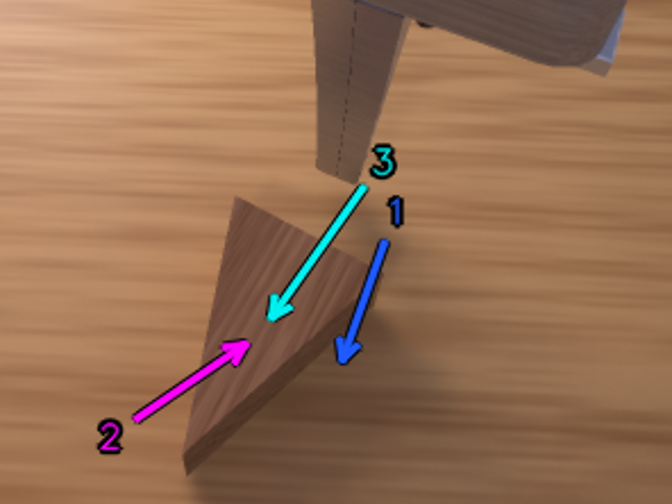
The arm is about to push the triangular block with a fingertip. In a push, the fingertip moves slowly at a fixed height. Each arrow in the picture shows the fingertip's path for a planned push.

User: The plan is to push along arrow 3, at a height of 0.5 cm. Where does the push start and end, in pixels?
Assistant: From (363, 187) to (271, 317)

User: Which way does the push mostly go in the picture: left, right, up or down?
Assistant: down

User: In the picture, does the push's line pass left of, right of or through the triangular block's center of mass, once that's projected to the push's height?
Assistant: Through it

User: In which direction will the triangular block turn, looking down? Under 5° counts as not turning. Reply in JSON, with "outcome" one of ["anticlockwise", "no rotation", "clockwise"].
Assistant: {"outcome": "no rotation"}
